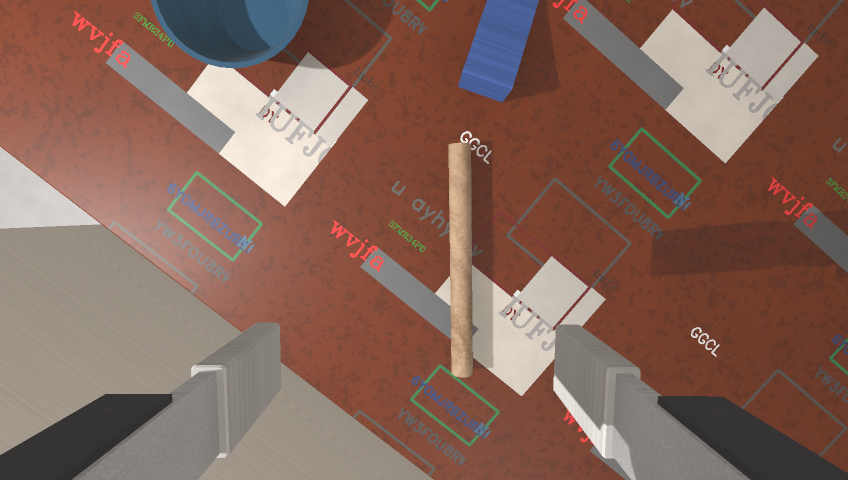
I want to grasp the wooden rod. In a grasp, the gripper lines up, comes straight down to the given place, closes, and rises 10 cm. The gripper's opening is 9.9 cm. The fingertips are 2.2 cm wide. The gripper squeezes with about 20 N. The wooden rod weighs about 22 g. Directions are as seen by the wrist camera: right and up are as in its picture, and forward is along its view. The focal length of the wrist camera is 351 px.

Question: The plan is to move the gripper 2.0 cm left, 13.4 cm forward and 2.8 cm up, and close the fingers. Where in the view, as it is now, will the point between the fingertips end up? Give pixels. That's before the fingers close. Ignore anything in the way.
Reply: [394, 259]

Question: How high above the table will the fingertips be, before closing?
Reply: 1.0 cm

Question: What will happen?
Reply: A finger hits the wooden rod on the way in.
